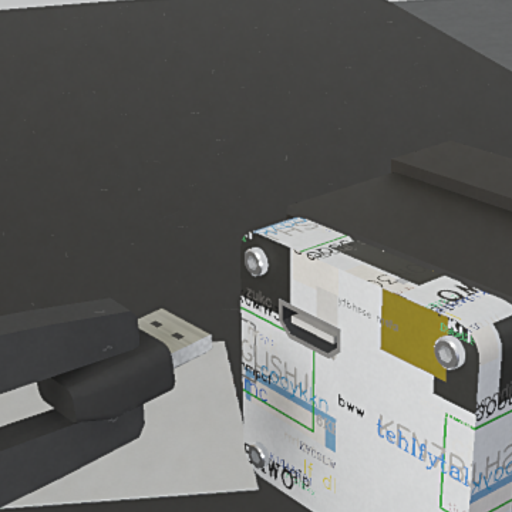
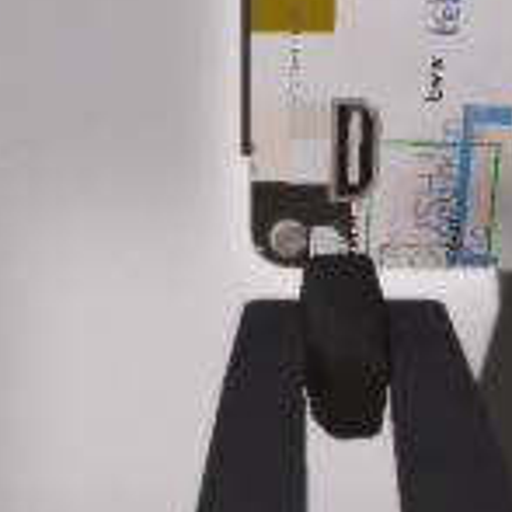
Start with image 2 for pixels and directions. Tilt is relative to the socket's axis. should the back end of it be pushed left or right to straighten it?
left
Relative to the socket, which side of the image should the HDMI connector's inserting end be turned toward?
Right
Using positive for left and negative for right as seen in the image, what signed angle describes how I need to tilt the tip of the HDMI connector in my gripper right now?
-5°
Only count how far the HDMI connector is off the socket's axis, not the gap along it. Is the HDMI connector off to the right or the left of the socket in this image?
The left
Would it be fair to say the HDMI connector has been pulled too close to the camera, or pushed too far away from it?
pushed
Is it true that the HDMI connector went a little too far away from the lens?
Yes
